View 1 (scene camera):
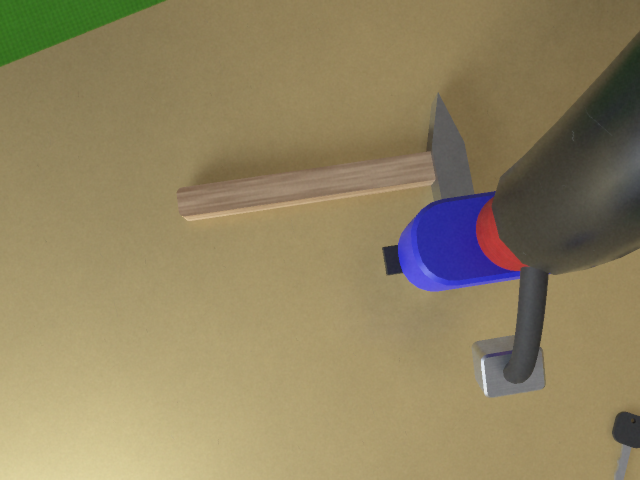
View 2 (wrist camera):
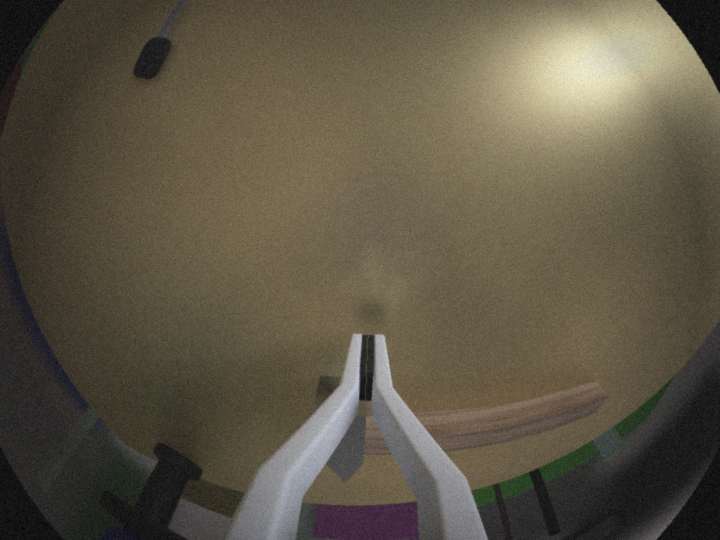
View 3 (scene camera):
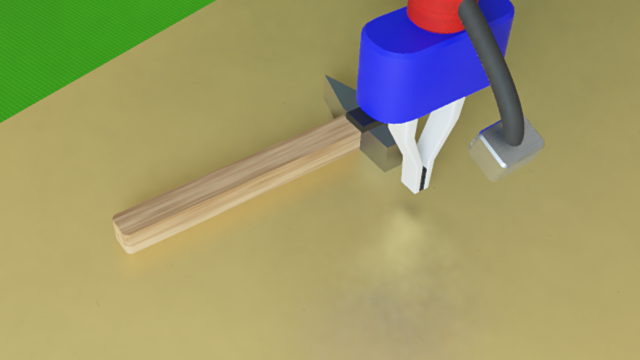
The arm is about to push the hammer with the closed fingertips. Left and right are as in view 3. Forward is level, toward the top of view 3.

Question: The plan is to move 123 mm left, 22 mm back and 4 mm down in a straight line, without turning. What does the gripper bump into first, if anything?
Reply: Nothing
